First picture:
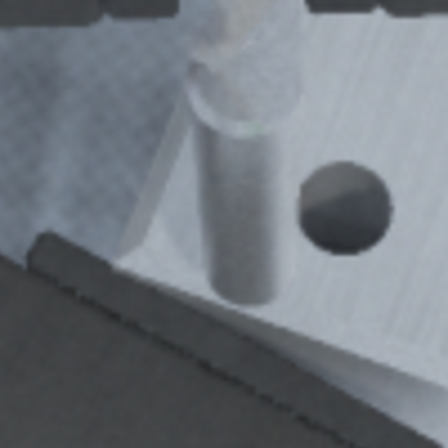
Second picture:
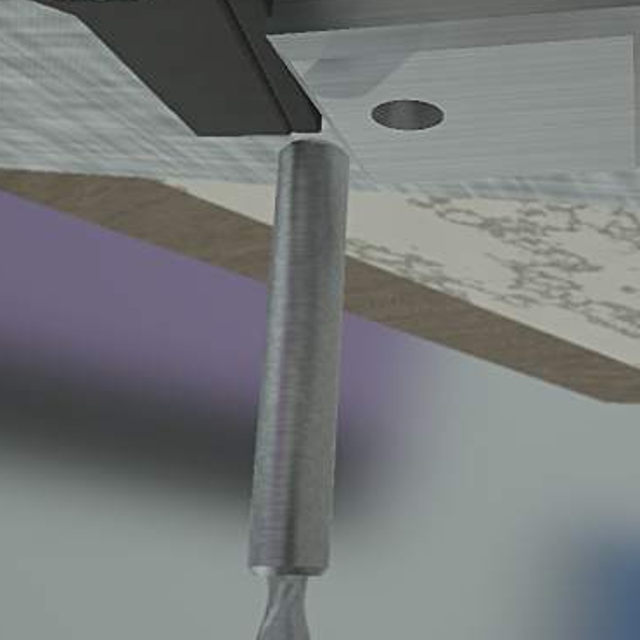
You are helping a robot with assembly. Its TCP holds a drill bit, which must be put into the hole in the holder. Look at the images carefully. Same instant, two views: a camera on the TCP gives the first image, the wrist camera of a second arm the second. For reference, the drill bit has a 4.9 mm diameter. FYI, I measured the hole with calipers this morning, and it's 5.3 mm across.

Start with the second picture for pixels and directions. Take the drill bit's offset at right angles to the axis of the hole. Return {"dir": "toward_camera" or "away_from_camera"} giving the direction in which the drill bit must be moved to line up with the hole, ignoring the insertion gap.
{"dir": "away_from_camera"}
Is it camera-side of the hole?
Yes.
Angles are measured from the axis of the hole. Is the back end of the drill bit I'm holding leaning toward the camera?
Yes.
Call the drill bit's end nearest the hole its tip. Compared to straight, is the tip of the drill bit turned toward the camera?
No
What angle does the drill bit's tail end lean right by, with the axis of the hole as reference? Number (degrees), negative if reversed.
-1
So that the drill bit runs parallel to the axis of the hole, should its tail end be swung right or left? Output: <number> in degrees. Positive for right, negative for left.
1
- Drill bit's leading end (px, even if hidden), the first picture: (249,264)
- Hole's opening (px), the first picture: (344,208)
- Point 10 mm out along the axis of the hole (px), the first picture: (356,151)
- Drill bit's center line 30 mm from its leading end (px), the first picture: (243,62)
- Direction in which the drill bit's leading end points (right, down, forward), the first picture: [0.00, 0.25, 0.97]
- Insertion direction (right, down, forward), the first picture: [-0.04, 0.24, 0.97]
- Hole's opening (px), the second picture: (407,115)
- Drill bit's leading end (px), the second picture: (315,150)
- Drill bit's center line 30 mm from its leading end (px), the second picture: (285,608)
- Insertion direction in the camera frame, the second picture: [-0.01, -0.95, 0.31]
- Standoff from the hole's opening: 0.38 cm
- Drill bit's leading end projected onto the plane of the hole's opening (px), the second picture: (317,101)
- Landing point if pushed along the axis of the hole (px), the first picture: (247,283)
